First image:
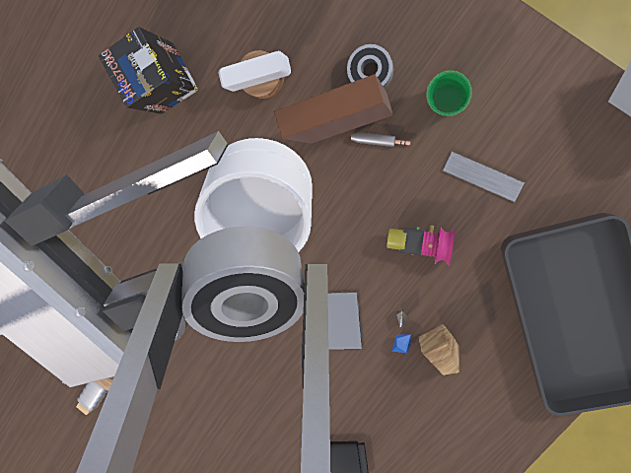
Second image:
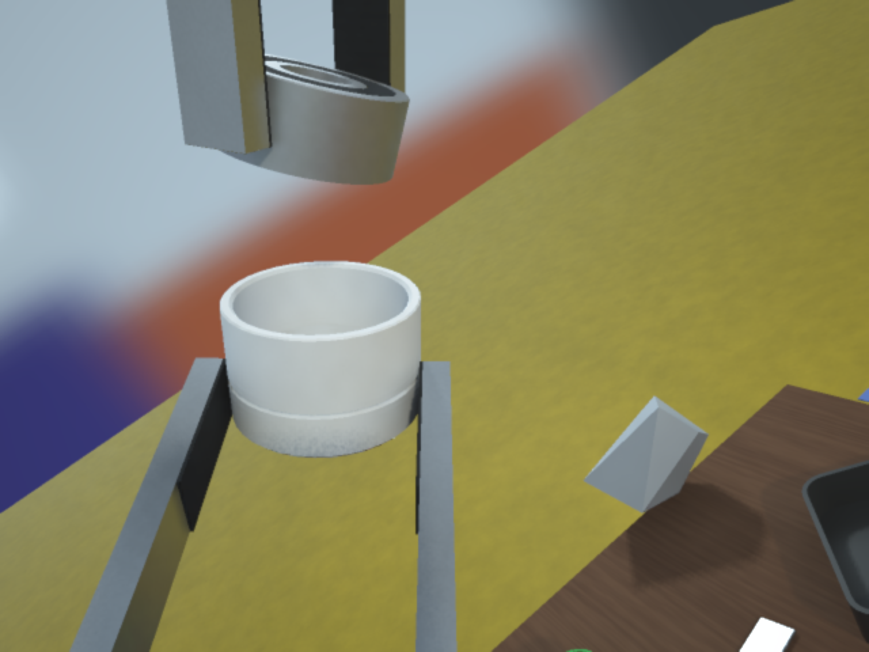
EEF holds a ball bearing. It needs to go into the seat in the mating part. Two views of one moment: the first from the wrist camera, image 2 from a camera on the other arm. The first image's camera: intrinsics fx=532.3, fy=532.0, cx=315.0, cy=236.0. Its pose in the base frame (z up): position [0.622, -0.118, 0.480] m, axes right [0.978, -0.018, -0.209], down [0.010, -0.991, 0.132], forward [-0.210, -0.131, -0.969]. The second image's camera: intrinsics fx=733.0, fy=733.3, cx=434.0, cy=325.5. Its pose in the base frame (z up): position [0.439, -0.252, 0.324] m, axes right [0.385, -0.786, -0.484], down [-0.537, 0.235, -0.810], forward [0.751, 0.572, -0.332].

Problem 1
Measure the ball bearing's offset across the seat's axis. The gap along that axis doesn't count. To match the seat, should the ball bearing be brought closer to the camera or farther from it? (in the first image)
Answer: Farther
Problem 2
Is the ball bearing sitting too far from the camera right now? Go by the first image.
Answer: No
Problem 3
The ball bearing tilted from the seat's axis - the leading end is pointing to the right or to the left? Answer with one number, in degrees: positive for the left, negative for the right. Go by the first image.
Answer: 10
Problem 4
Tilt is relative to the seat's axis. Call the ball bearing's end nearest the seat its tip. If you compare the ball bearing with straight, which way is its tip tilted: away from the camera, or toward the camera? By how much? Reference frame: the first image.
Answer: Toward the camera, 8 degrees
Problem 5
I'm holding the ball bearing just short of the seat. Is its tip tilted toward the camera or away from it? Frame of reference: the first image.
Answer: Toward the camera.
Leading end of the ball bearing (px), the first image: (243, 267)
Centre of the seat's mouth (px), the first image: (252, 223)
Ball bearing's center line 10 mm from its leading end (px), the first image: (244, 291)
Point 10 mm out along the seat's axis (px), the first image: (250, 238)
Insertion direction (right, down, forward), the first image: [0.01, -0.58, 0.81]
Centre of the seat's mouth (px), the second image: (321, 295)
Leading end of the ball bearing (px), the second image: (302, 155)
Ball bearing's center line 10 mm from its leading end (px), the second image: (310, 106)
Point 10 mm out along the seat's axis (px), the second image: (319, 253)
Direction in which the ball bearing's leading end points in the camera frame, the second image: [-0.24, 0.89, 0.39]
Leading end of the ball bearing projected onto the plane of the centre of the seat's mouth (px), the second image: (311, 292)
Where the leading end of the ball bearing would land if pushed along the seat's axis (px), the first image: (252, 216)
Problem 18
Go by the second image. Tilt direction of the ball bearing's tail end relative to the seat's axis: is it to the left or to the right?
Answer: Right
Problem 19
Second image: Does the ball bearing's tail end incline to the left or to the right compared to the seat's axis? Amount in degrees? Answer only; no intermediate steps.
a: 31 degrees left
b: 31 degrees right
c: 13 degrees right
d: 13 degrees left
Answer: c
